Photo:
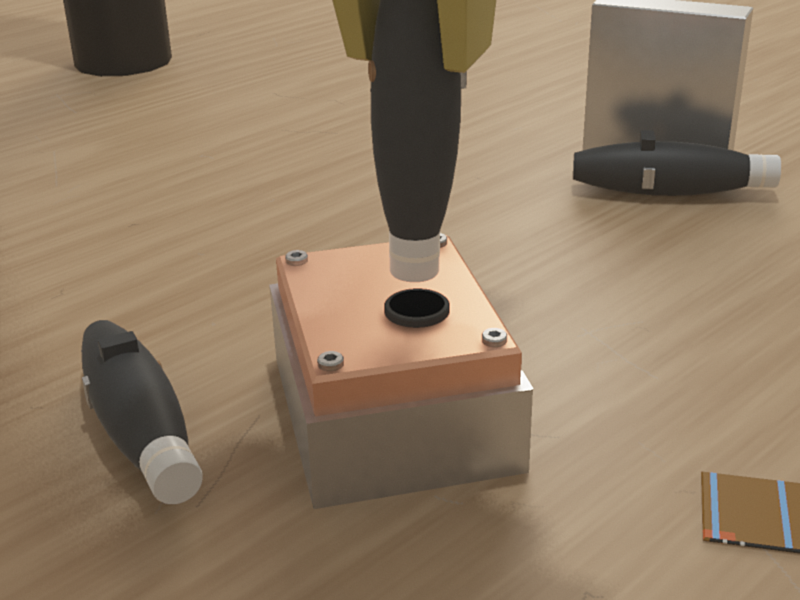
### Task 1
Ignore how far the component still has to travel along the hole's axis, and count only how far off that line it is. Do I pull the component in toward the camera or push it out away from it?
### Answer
Push it out away from the camera, 1.6 mm.

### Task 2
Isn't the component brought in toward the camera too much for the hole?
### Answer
Yes
